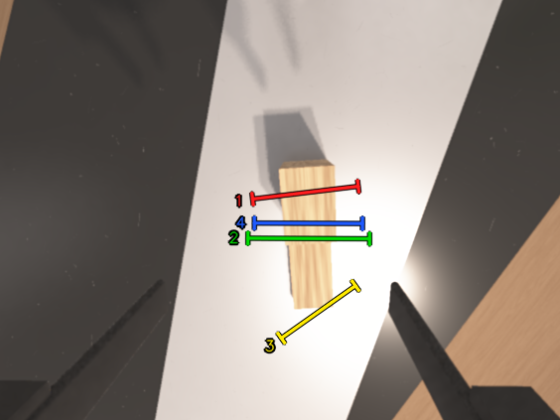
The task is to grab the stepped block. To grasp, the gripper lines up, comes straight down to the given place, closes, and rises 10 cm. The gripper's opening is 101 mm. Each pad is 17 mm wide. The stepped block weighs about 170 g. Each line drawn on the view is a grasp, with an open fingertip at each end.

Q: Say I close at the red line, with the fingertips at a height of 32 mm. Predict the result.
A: It's held firmly, and lifts cleanly.
